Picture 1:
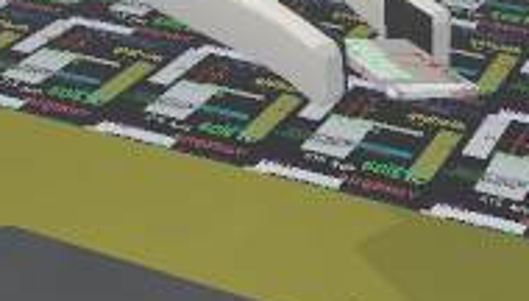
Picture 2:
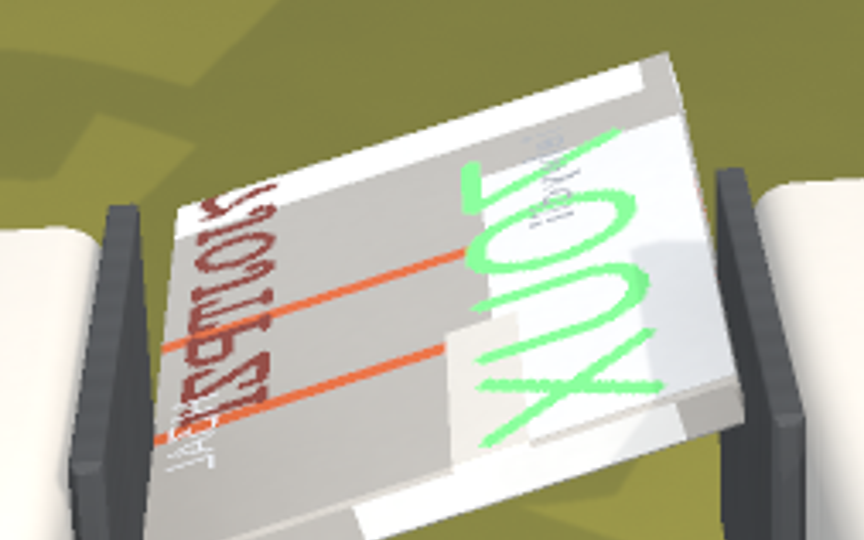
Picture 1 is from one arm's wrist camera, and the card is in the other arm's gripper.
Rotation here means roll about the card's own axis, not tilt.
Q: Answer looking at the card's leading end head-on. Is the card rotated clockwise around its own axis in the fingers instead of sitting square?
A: Yes
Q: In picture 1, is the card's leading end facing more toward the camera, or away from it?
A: Toward
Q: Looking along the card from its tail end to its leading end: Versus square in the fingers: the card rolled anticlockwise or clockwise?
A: Anticlockwise
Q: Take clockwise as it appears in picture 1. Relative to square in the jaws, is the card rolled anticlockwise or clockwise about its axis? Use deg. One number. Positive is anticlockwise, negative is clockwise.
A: -16
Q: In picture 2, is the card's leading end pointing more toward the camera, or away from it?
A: Away
